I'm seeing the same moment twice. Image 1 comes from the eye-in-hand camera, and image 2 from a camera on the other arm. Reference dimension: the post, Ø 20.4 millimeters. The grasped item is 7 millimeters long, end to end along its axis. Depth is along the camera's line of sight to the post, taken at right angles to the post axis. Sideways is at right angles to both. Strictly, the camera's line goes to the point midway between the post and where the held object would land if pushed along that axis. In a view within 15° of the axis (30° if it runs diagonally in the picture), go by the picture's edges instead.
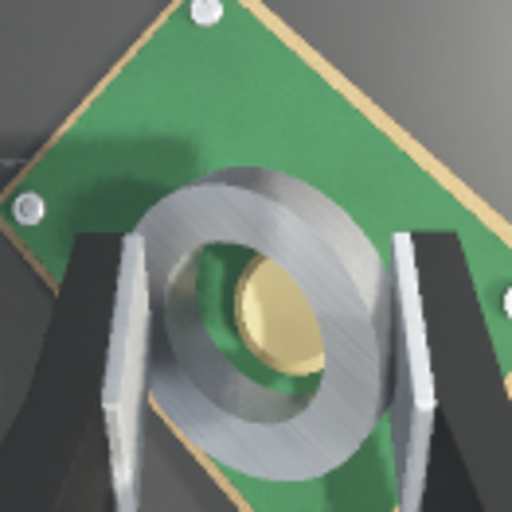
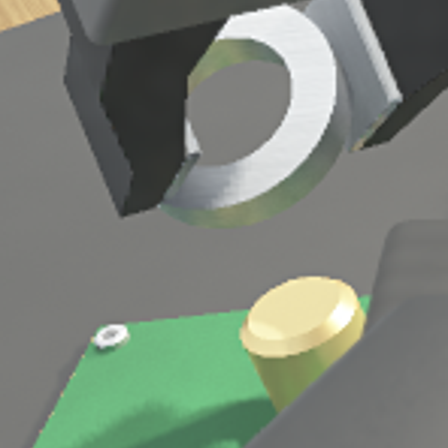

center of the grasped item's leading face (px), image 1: (270, 306)
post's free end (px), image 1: (293, 306)
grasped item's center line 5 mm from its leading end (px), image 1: (249, 324)
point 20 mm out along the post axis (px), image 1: (259, 314)
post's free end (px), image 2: (294, 307)
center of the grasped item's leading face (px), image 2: (241, 123)
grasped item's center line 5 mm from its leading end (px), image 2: (228, 108)
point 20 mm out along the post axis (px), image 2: (250, 214)
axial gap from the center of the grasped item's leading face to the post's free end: 34.0 mm
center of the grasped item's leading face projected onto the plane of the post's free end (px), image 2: (315, 287)
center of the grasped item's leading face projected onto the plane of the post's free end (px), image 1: (325, 293)
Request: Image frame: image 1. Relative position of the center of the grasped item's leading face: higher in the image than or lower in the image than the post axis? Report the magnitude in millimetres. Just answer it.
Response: 2.0 mm higher
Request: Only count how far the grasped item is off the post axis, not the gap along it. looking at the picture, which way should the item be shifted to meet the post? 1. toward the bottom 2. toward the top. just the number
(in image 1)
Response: 1
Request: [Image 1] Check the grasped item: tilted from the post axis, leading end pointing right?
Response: yes
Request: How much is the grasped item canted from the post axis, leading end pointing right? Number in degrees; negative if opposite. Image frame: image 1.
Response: 17
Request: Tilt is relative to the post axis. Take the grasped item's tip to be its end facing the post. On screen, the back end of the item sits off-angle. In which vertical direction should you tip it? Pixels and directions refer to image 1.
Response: Up
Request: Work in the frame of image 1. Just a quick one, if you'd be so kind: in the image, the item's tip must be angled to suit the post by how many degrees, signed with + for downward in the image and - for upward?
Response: +22°
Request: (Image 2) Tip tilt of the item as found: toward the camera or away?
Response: As found, the tip is tilted 26° away from the camera.
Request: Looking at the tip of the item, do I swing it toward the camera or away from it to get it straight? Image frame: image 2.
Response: Toward
